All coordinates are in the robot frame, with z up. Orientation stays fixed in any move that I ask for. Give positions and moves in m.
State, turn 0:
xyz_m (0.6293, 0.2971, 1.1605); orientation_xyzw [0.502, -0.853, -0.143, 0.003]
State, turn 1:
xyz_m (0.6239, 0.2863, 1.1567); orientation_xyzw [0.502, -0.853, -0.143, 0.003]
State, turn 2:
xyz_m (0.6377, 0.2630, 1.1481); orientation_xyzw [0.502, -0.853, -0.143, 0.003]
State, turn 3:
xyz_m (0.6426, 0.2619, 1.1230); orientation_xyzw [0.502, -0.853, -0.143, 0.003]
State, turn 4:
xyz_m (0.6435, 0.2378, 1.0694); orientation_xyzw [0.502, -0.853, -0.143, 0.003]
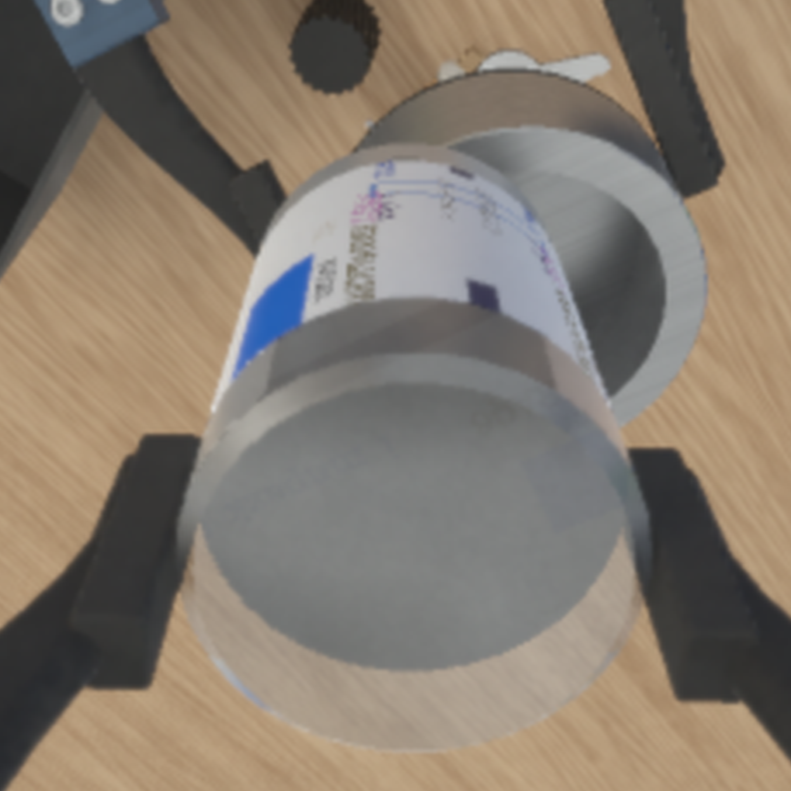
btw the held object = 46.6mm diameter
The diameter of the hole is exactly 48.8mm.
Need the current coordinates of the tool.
(0.6435, 0.2378, 1.0694)

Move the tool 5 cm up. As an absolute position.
(0.6435, 0.2378, 1.1194)
